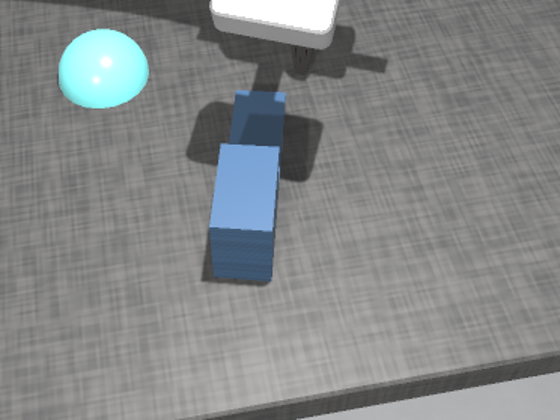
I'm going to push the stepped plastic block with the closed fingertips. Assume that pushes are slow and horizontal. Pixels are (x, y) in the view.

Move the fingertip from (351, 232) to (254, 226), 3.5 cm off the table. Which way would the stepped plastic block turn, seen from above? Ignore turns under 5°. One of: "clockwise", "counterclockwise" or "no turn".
clockwise
